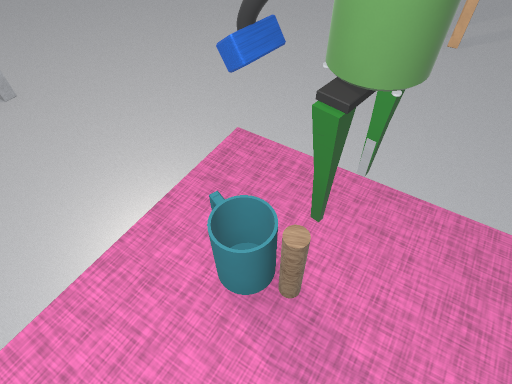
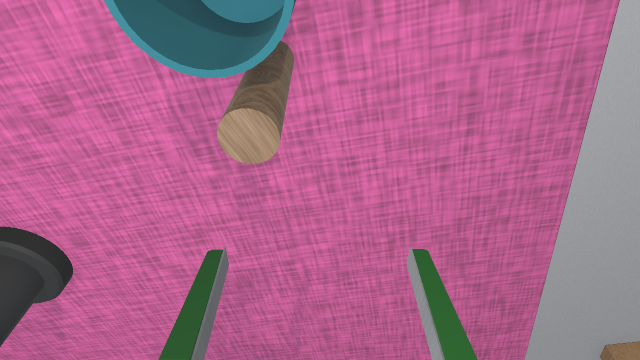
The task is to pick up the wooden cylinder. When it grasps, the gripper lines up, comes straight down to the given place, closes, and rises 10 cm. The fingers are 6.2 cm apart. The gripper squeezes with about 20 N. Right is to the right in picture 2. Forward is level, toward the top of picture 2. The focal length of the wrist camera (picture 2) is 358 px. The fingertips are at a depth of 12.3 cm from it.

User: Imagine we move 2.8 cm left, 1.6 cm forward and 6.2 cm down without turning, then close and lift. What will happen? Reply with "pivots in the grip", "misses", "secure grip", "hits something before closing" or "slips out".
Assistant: secure grip

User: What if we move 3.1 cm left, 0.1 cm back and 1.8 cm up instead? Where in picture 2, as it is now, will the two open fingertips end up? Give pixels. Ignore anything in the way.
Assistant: [113, 304] and [318, 304]

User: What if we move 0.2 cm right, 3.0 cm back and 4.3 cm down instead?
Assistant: [258, 232] and [384, 232]

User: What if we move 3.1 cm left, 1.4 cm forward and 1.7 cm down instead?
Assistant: [145, 194] and [318, 194]

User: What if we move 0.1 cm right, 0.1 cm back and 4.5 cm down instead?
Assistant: [250, 183] and [389, 183]

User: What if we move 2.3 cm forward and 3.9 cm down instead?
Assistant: [239, 141] and [395, 141]

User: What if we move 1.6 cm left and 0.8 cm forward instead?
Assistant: [175, 240] and [362, 239]

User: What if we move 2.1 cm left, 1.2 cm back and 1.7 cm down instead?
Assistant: [188, 245] and [343, 244]
